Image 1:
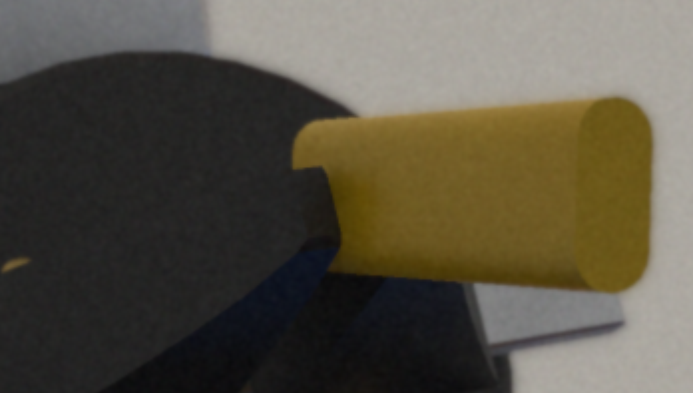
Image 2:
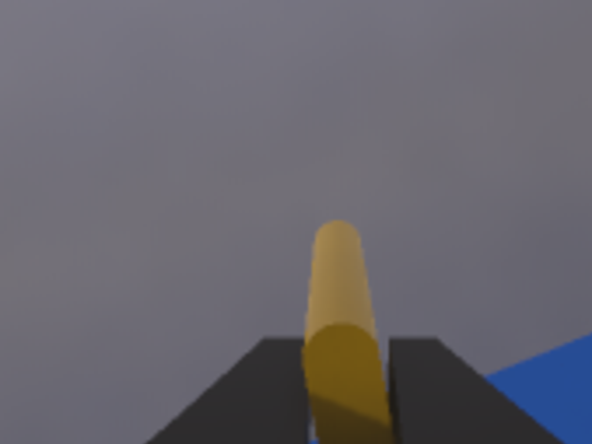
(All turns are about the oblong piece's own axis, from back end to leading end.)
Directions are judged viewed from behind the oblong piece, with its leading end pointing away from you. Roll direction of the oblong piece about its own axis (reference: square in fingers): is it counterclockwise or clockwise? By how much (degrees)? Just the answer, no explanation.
counterclockwise, 9.4 degrees

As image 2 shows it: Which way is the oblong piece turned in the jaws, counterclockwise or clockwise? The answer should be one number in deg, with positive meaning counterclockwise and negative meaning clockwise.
9.4
